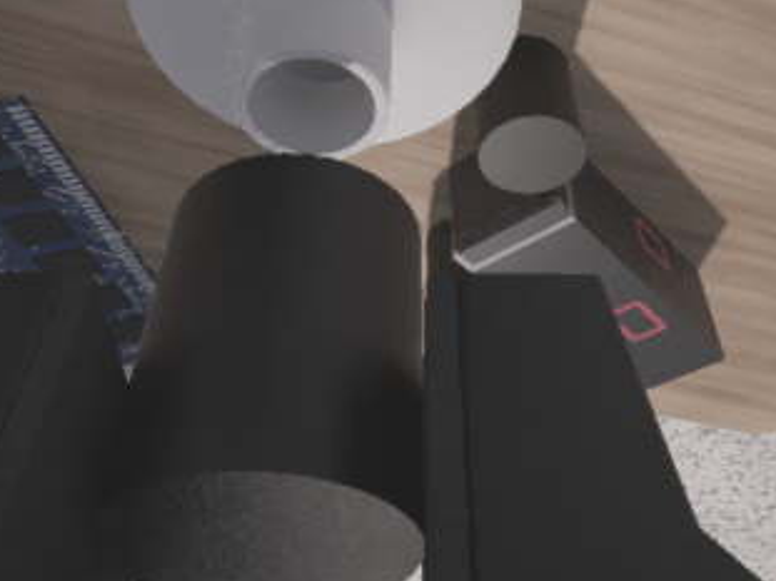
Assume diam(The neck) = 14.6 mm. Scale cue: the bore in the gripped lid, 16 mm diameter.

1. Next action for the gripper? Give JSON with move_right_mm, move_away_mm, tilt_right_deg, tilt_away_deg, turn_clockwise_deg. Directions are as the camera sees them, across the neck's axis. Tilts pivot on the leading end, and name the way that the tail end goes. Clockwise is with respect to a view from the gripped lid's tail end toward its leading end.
{"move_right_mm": -0.3, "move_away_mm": -0.1, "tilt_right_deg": 0, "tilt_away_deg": 0, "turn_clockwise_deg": 0}

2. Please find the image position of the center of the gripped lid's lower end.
(299, 237)

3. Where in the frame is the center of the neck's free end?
(311, 108)

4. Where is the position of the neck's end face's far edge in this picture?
(304, 163)

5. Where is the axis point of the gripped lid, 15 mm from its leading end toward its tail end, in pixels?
(276, 412)

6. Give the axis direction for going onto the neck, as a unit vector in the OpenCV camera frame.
[0.00, -0.65, 0.76]

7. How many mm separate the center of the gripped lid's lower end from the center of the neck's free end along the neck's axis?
15 mm

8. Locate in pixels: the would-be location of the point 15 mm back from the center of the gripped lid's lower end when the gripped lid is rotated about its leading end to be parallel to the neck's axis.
(276, 412)

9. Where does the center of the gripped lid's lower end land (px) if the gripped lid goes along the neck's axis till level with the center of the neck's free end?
(315, 109)
